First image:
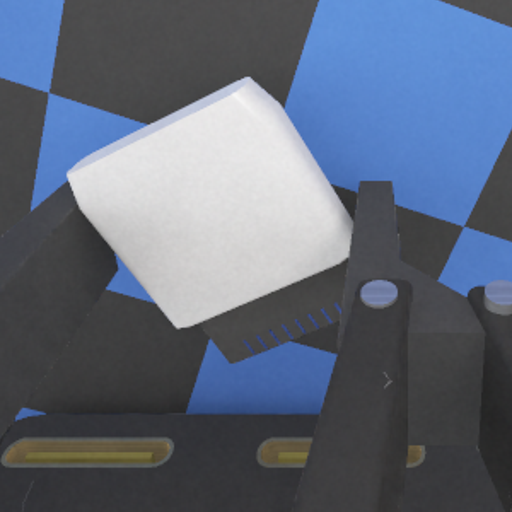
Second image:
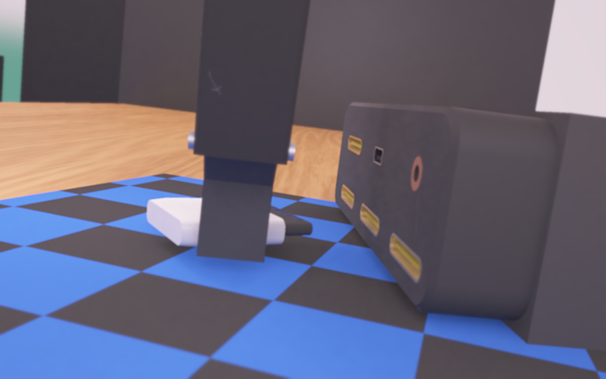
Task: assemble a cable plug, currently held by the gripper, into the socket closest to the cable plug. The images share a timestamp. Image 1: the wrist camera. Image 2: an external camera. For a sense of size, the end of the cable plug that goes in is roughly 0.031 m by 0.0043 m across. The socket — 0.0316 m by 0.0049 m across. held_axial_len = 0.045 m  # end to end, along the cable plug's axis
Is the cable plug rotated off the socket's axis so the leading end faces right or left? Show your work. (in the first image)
Leading end at [302, 329]
30 mm back along its center line: [210, 201]
If it were straight, that would be at [289, 185]
The difference has a component of 82.1 px left
At about 6.28 px/mm, that's 82.1 / 6.28 = 13.1 mm
Its tail end leans asin(13.1 / 30) = 26° that way, so its leading end points right
Answer: Right
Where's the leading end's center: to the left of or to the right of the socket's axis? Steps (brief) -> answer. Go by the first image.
Leading end at [302, 329], socket at [341, 452]
Gap along the axis ≈ 29.3 mm
Pushed straight in, it lands at [312, 443]
Its miss has a component of 28.3 px left
Scale that way ≈ 5.13 px/mm
Offset = 28.3 / 5.13 = 5.5 mm
Answer: Left
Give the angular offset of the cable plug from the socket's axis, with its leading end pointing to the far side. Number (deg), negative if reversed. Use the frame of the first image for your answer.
-6
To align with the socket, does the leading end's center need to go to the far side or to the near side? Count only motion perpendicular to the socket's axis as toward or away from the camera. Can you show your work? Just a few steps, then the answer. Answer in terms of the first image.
The first image: leading end at [302, 329], socket at [341, 452]
The second image: leading end at [289, 219], socket at [369, 218]
Let g be the gap along the axis, d the offset away from the first image's camera, and s the offset to the right in the first image
s ≈ -5.5 mm
In the first image it looks 20.4 mm out along the axis: 0.62 g + 0.78 d + 0.02 s = 20.4
In the second image it looks 27.4 mm out along the axis: 0.98 g + 0.22 s = 27.4
Solving: g = 29.2 mm, d = 3.1 mm
Answer: Near side
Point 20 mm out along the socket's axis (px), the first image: [336, 376]
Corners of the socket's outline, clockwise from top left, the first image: [264, 441], [420, 441], [420, 463], [259, 463]
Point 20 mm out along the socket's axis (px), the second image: [314, 213]
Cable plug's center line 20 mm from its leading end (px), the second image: [237, 220]
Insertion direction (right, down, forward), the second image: [0.99, 0.11, 0.10]
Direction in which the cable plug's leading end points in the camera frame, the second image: [0.85, 0.01, 0.53]
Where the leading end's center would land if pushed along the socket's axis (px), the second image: [371, 227]
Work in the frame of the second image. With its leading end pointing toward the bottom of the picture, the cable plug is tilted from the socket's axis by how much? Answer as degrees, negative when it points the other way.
-6
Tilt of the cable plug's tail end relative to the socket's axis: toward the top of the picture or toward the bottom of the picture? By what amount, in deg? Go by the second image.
Down, 6 degrees
